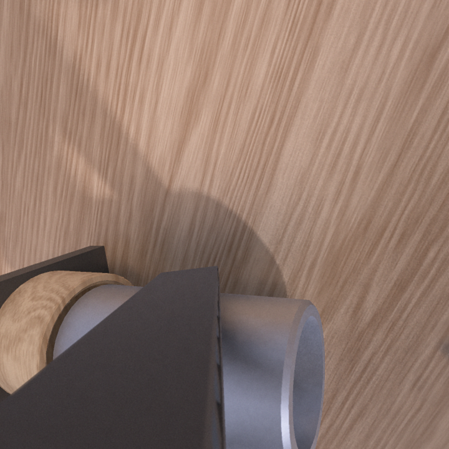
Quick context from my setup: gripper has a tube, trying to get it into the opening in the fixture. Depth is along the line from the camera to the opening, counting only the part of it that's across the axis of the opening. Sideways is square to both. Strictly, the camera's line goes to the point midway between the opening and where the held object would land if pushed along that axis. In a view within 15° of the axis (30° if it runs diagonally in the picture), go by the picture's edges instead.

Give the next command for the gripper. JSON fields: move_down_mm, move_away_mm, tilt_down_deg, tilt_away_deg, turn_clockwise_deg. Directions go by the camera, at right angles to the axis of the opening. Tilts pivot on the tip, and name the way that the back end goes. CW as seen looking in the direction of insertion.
{"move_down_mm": 0.0, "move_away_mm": -0.1, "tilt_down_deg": 0, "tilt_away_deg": 0, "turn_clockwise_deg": 0}

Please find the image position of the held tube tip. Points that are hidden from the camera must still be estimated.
[104, 341]

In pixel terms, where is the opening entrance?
[102, 340]

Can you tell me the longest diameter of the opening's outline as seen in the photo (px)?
125 px

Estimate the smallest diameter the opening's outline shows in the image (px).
84 px

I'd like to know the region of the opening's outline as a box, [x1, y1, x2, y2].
[49, 283, 140, 403]

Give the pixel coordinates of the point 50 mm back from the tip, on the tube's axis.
[244, 368]

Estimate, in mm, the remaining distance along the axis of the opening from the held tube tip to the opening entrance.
1.1 mm

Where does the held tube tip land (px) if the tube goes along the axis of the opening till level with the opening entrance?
[102, 340]
